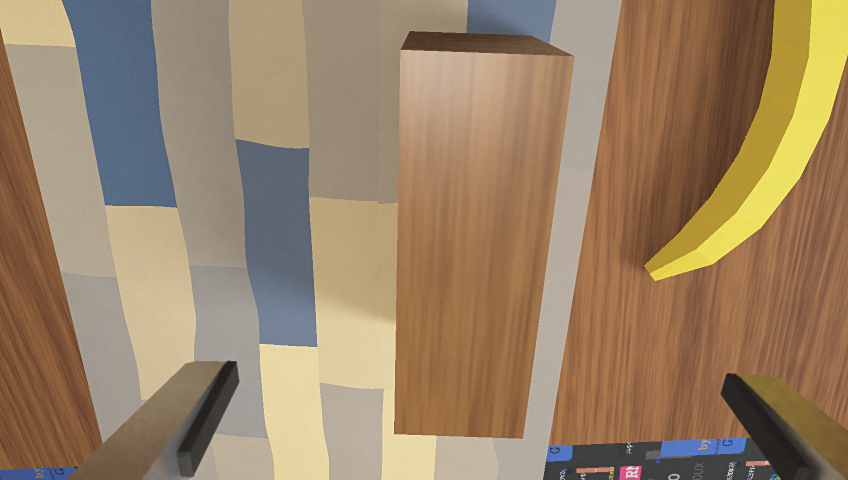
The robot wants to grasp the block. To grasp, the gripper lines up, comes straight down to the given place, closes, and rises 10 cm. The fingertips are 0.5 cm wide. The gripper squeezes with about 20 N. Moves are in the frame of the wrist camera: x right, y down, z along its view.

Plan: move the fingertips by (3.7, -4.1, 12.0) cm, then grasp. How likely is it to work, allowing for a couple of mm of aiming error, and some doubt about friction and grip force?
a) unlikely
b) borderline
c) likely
a

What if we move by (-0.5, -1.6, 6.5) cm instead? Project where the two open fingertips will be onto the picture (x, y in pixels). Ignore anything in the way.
(294, 262) and (585, 269)

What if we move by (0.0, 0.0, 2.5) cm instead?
(276, 343) and (661, 353)

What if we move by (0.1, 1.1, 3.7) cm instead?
(292, 383) and (643, 392)

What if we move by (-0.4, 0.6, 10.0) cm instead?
(319, 320) and (558, 326)
